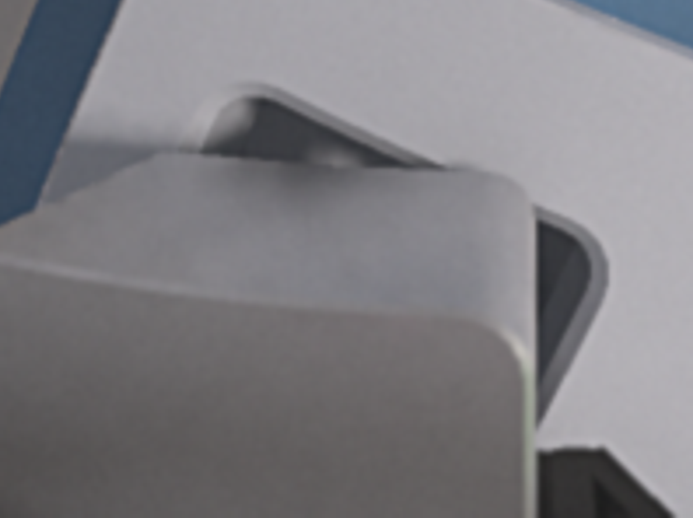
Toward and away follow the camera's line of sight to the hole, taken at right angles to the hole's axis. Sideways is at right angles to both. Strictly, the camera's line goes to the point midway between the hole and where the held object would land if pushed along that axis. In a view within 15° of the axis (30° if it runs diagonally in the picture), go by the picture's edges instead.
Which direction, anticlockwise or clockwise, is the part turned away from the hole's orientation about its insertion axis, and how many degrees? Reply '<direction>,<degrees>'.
anticlockwise,23.5
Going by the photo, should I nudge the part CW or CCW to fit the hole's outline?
Nudge it 23.5° CW.
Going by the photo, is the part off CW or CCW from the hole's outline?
It's off 23.5° CCW.
